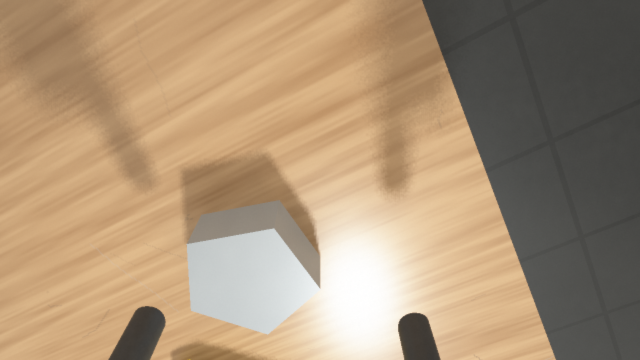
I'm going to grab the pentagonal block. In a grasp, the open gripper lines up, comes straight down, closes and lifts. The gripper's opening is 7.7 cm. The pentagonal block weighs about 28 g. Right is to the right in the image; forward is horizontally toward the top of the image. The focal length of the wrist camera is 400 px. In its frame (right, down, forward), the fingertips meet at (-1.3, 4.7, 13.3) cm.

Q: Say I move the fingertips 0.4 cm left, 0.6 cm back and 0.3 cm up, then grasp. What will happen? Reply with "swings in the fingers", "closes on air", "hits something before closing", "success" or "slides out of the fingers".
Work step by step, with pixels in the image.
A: Open fingertips: (153, 337) and (384, 342)
Their height above the table: 3.7 cm
Way in: clear.
Between the pads: nothing. They close 1.8 cm short of it.
Answer: closes on air

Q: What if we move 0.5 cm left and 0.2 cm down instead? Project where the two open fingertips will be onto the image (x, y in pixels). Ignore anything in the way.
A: (151, 313) and (380, 318)

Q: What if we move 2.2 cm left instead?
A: (99, 317) and (331, 322)
